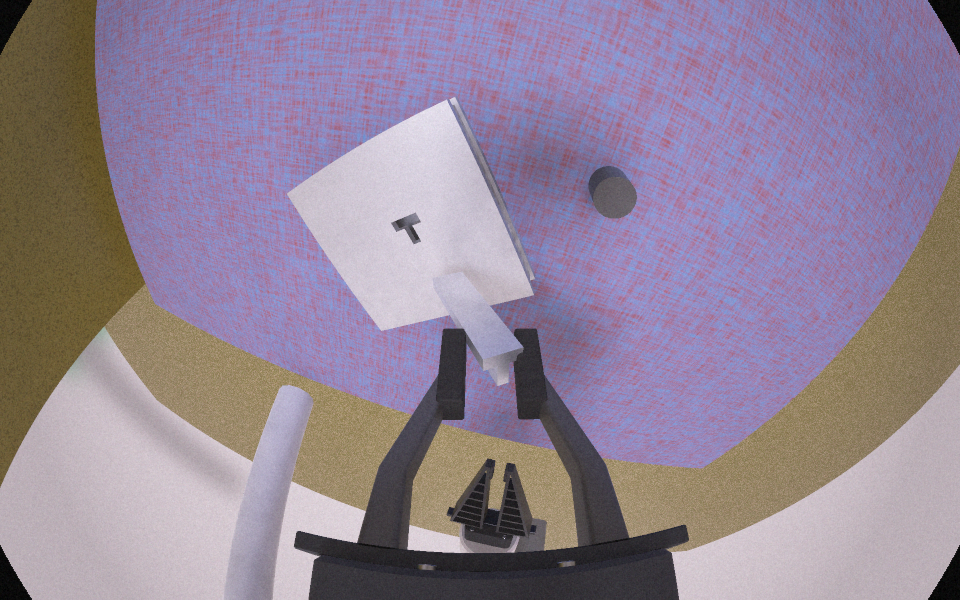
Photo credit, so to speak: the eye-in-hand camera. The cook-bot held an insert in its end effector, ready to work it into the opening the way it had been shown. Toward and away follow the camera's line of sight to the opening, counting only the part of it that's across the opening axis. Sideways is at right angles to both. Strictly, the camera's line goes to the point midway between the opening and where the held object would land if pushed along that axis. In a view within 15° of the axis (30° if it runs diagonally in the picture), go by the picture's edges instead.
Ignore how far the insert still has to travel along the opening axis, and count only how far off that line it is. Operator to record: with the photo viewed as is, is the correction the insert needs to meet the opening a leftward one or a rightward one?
Leftward

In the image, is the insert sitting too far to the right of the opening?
Yes

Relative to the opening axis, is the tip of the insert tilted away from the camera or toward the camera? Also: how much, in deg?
Away, 23°

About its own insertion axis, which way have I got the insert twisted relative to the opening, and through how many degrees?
Clockwise, through 23 degrees.

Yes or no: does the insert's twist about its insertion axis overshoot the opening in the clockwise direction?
Yes

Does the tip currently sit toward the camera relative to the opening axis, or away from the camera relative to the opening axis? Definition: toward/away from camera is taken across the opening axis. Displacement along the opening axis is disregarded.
Away

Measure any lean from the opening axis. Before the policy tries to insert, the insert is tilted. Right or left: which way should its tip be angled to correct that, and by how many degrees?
Right, 23 degrees

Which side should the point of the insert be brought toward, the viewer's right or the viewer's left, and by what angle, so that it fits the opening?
The viewer's right, 23°
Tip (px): (448, 288)
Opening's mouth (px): (410, 230)
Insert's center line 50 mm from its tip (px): (483, 340)
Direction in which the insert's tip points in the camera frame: [-0.38, -0.48, 0.79]
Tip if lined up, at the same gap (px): (400, 243)
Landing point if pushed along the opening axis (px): (454, 272)
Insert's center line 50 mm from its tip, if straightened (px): (422, 356)
